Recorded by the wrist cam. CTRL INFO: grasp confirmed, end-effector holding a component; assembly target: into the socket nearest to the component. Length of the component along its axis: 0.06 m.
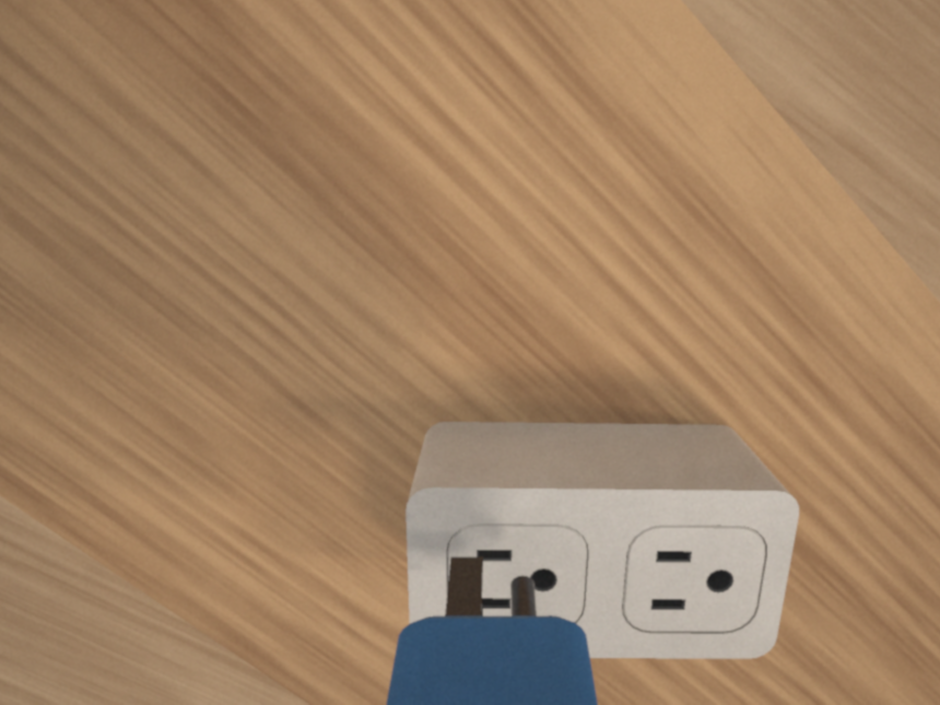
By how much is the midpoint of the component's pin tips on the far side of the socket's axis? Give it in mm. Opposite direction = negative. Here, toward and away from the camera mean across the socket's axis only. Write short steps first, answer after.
Tip at [493, 582], socket at [516, 579]
Gap along the axis ≈ 9.9 mm
Pushed straight in, it lands at [493, 549]
Its miss has a component of 31.1 px toward the camera
Scale that way ≈ 3.85 px/mm
Offset = 31.1 / 3.85 = 8.1 mm
So: -8.1
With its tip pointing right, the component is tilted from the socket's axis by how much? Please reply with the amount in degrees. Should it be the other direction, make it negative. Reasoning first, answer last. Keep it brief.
Tip at [493, 582]
20 mm back along its center line: [492, 681]
If it were straight, that would be at [491, 671]
The difference has a component of 0.1 px right
At about 6.02 px/mm, that's 0.1 / 6.02 = 0.0 mm
Its rear end leans asin(0.0 / 20) = 0° that way
So: 0
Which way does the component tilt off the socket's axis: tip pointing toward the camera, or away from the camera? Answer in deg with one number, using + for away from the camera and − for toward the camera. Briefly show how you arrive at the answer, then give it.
If it were straight, the component would be seen about 41° from end-on
It's seen about 48° from end-on
Its rear end leans 48 - 41 = 7° away from the camera, so its tip points toward the camera
So: -7
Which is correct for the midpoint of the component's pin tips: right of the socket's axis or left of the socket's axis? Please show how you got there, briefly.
Tip at [493, 582], socket at [516, 579]
Gap along the axis ≈ 9.9 mm
Pushed straight in, it lands at [493, 549]
Its miss has a component of 22.9 px left
Scale that way ≈ 4.55 px/mm
Offset = 22.9 / 4.55 = 5.0 mm
So: left
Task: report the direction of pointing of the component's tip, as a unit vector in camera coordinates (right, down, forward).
[-0.02, -0.36, 0.93]
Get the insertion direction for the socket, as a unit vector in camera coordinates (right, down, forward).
[-0.01, -0.26, 0.97]
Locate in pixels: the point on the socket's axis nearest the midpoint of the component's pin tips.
[518, 615]
